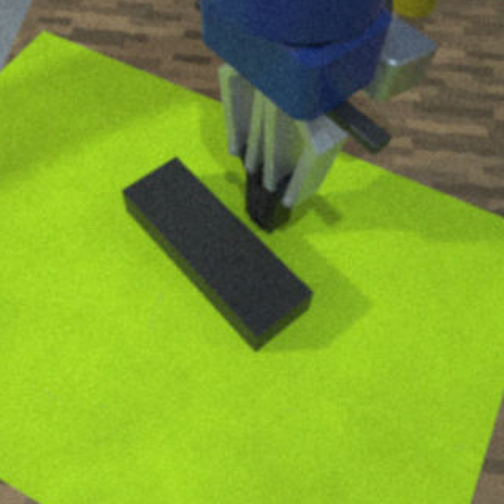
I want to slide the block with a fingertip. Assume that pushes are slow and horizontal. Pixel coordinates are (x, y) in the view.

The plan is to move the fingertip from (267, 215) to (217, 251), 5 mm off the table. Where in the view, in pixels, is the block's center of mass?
(213, 248)

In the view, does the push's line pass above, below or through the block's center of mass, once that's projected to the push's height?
Through it

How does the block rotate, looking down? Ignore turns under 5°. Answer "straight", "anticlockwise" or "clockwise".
straight
